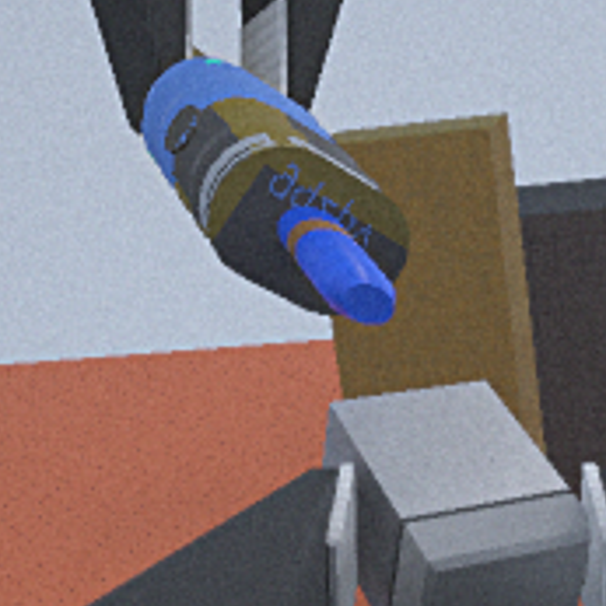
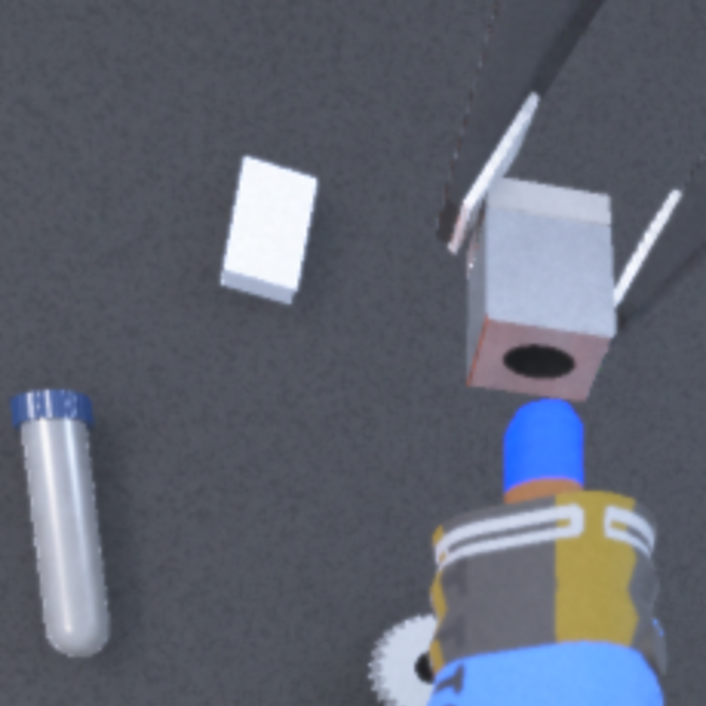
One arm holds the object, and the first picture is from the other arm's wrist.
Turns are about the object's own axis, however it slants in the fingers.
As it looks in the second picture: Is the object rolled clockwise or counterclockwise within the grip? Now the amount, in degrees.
19.6° counterclockwise
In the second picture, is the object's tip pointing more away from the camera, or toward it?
away
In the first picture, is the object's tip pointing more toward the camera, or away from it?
toward
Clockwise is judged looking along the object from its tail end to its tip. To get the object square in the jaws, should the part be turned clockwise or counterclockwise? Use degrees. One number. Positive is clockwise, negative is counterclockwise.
19.6
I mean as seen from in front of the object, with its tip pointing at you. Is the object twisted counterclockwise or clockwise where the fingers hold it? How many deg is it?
19.6° clockwise
